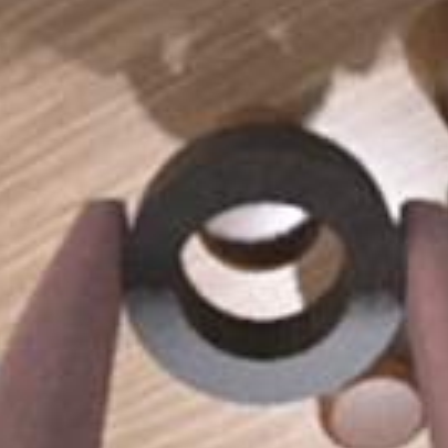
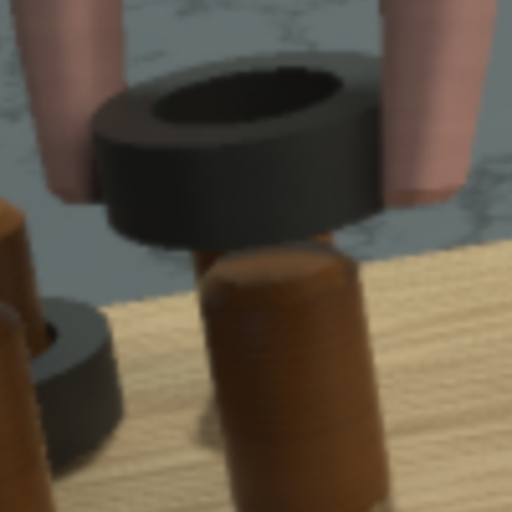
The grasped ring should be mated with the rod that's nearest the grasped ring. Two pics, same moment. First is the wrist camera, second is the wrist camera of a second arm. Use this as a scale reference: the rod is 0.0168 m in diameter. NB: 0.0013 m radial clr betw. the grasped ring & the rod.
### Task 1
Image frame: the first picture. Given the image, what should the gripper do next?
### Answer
It's lined up and straight, so guide it straight on.
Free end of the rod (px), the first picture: (257, 221)
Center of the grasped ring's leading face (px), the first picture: (263, 247)
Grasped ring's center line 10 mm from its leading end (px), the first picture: (264, 284)
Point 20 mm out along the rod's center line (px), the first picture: (259, 293)
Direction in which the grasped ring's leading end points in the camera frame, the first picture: [0.00, -0.33, 0.94]
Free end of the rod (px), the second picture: (275, 260)
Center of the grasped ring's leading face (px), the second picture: (262, 196)
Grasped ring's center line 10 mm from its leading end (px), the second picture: (247, 102)
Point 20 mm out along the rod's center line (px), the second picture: (245, 72)
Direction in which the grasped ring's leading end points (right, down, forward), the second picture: [0.16, 0.96, 0.22]
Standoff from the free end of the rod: 6.7 mm
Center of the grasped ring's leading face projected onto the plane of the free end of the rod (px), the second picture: (272, 258)
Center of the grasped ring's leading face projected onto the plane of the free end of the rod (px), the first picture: (262, 225)
